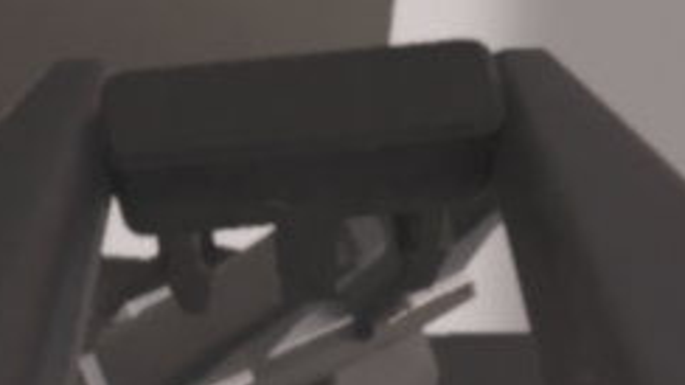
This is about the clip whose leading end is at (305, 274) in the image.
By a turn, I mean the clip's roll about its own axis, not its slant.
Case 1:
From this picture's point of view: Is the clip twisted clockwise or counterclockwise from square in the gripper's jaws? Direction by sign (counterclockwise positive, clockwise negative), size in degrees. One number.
5
